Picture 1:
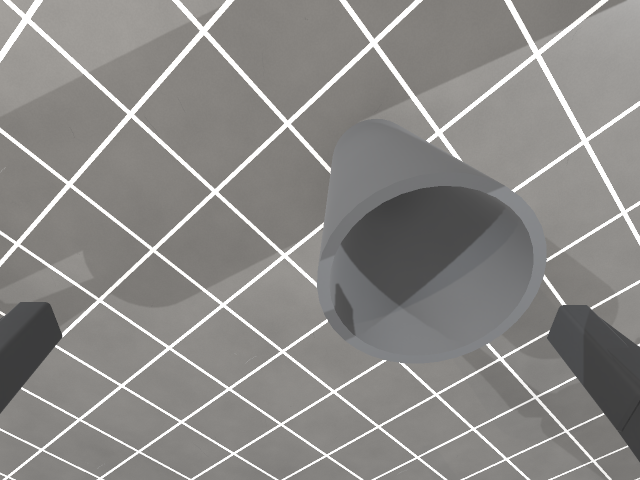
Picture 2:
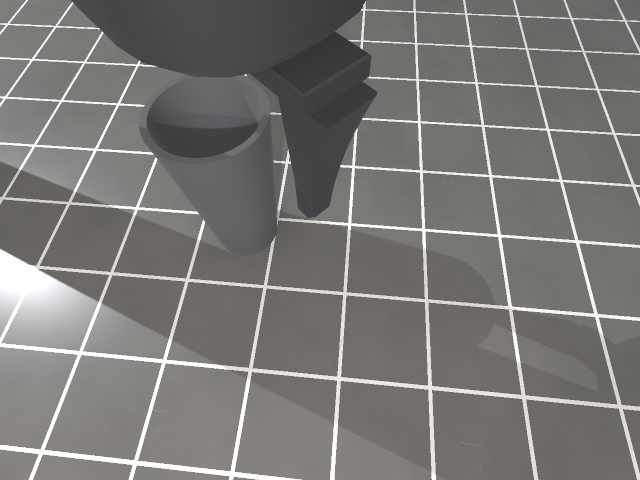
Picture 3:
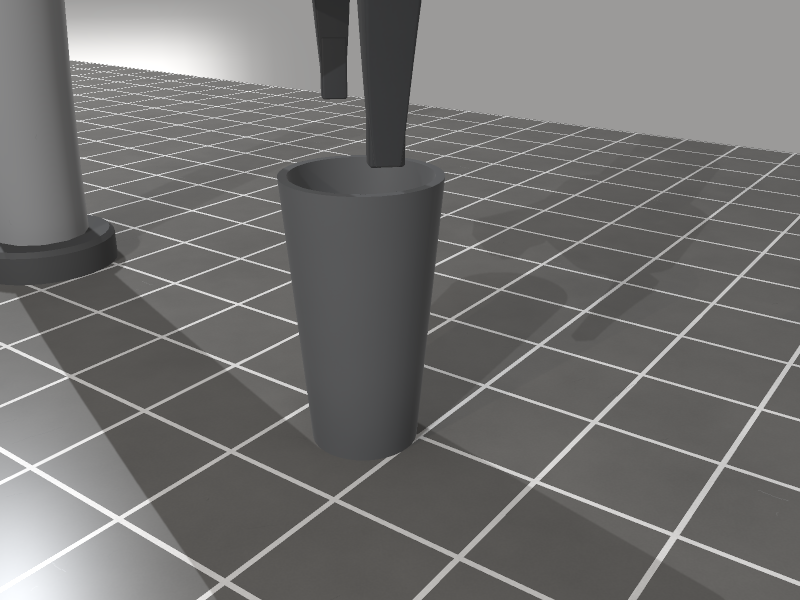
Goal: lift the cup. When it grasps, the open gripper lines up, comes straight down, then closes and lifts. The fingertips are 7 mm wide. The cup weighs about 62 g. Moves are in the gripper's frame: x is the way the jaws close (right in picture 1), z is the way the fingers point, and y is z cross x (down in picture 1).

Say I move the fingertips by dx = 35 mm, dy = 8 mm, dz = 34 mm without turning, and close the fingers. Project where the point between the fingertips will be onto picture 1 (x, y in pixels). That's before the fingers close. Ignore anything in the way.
(424, 267)

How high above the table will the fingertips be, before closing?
105 mm

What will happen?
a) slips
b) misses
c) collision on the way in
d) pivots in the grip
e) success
e

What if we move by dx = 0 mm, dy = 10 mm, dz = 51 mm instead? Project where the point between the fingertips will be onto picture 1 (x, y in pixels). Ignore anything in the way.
(309, 245)

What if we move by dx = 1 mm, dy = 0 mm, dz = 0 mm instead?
(315, 320)
